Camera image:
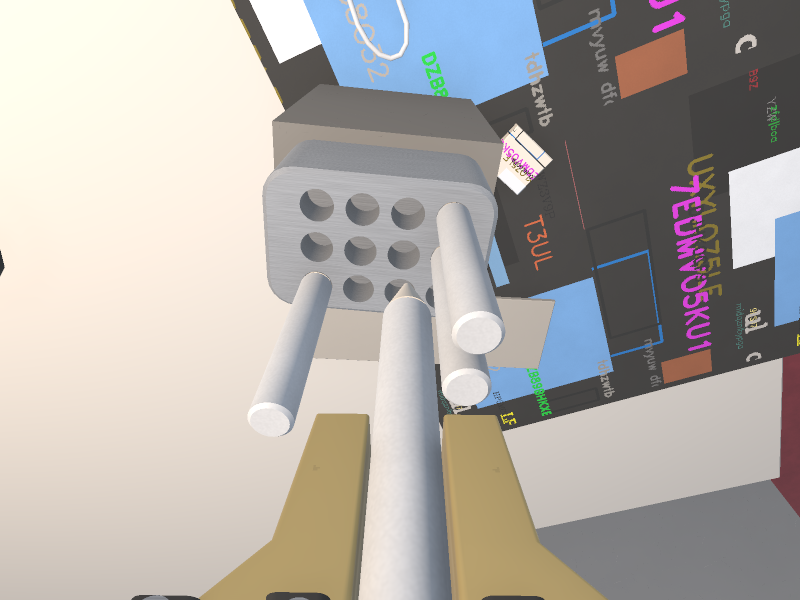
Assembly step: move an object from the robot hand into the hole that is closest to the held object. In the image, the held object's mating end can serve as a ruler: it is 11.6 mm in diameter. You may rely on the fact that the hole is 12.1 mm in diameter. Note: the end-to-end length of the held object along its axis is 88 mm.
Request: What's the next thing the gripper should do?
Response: Shift the object 4.6 mm towards the camera. Then guide it straight in.
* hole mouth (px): [408, 214]
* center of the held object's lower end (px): [407, 286]
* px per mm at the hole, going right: 2.8
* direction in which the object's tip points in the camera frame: [0.02, -0.52, 0.85]
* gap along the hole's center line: 44.5 mm
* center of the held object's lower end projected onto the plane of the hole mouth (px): [407, 226]
